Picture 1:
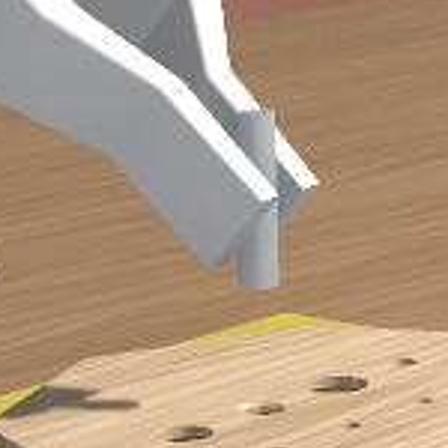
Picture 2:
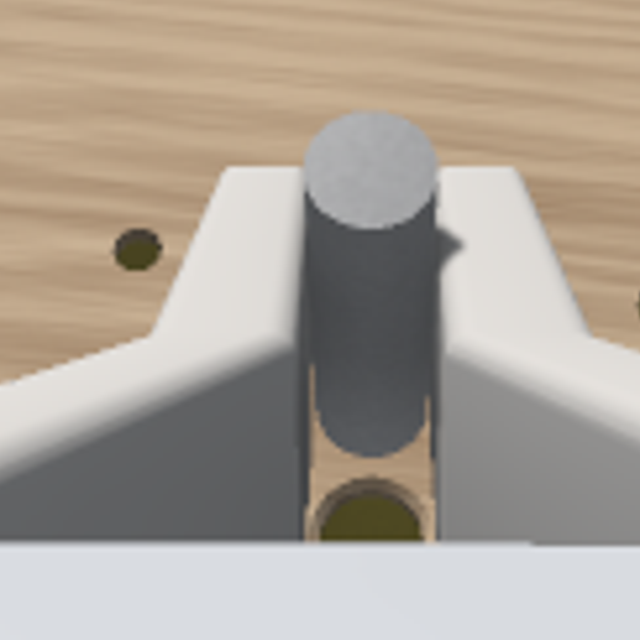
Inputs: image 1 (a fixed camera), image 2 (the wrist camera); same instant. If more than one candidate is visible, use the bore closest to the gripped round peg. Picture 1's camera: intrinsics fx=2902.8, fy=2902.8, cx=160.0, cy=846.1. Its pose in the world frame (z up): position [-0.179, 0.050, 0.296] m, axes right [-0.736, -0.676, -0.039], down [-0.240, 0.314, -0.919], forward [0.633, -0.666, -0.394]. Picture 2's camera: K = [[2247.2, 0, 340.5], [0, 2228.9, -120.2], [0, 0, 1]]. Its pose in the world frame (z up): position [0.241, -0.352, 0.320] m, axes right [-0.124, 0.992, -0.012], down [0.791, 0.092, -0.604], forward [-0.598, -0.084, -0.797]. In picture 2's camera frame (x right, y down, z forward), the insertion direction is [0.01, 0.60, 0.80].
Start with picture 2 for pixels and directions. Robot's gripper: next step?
It's lined up and straight, so guide it straight in.
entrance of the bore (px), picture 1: (261, 408)
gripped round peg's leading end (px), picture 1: (258, 285)
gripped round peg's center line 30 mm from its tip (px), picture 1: (254, 122)
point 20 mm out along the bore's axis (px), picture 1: (258, 304)
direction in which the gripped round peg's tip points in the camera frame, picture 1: [0.04, 0.92, 0.39]
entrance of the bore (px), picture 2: (371, 536)
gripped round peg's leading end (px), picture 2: (372, 404)
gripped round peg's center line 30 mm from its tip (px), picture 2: (370, 186)
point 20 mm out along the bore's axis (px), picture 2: (371, 429)
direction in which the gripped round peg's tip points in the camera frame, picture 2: [0.01, 0.60, 0.80]
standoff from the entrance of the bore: 23.8 mm
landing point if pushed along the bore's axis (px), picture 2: (372, 534)
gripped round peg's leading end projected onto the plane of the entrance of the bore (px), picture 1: (261, 408)
